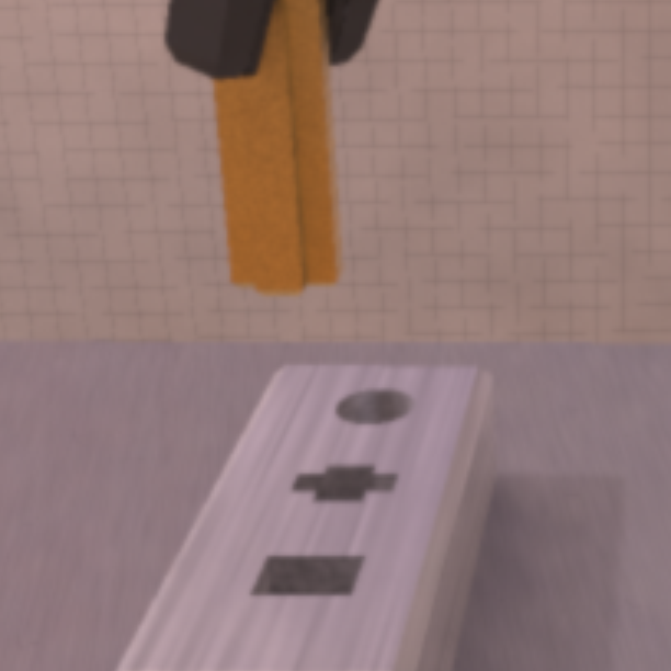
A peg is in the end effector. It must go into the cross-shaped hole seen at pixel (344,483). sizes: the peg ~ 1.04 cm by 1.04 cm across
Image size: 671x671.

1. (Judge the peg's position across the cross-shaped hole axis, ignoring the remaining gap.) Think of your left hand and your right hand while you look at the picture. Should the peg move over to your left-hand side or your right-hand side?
It should move over to the right-hand side.
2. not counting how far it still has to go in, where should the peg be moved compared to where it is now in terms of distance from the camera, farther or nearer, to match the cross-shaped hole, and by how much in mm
farther, 16 mm
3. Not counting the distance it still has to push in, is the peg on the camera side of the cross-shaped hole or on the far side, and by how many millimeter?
On the camera side, 16 mm.
